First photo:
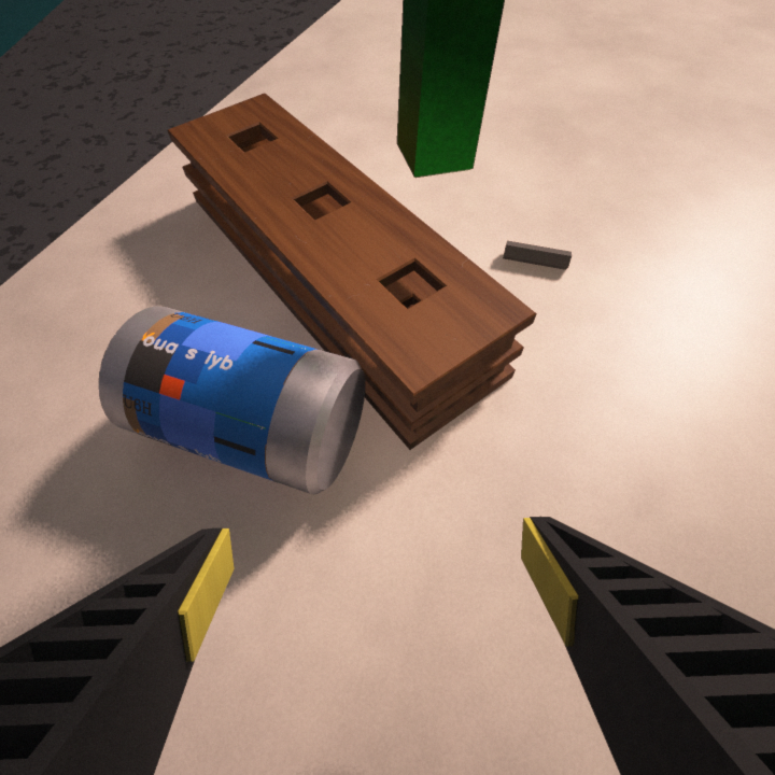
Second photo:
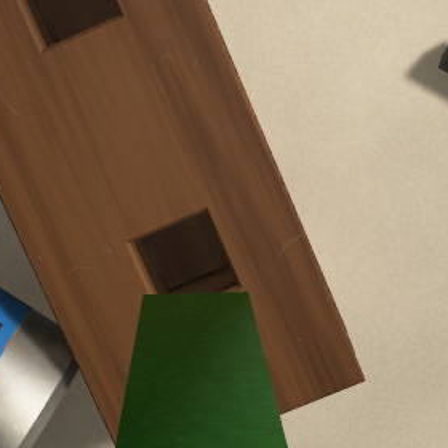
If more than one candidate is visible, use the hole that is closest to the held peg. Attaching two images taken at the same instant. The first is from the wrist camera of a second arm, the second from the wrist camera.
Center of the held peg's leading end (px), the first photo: (433, 158)
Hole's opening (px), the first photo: (411, 282)
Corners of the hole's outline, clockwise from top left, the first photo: (378, 279), (414, 259), (444, 285), (407, 307)
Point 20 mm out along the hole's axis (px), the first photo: (413, 225)
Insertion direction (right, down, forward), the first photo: [0.03, 0.53, 0.85]
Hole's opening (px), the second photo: (183, 265)
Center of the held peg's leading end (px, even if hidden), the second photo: (197, 342)
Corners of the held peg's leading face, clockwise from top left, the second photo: (148, 298), (242, 295), (244, 386), (151, 389)
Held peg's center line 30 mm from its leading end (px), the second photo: (199, 427)
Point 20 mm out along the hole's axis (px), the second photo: (176, 295)
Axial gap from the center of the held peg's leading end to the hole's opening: 38.2 mm
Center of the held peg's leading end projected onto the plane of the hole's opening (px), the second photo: (205, 273)
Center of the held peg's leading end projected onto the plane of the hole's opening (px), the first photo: (424, 283)

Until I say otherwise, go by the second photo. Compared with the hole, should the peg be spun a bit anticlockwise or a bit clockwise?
anticlockwise

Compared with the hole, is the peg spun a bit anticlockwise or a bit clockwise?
clockwise

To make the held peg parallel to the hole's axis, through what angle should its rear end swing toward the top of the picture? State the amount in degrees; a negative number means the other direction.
-1.1

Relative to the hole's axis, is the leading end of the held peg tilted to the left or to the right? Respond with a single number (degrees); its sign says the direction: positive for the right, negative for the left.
-2.6

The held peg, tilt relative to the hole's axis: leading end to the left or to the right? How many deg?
Left, 2.6°

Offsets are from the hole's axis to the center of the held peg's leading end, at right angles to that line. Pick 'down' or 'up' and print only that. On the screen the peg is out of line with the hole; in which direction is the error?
down

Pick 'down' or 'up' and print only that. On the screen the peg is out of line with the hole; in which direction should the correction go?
up

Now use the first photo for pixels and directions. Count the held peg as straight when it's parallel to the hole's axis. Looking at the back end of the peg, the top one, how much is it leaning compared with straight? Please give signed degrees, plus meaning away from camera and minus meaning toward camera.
+1.9°

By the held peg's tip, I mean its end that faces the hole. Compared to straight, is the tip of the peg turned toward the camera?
Yes
